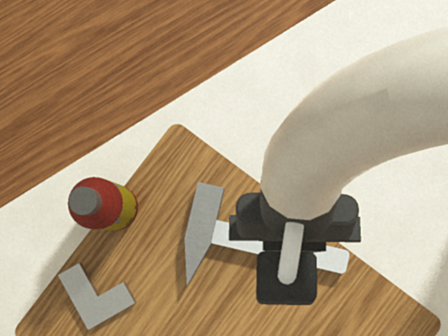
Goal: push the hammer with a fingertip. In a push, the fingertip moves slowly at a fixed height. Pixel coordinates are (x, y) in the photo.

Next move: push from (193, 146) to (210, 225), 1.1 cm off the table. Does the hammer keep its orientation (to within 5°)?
Yes
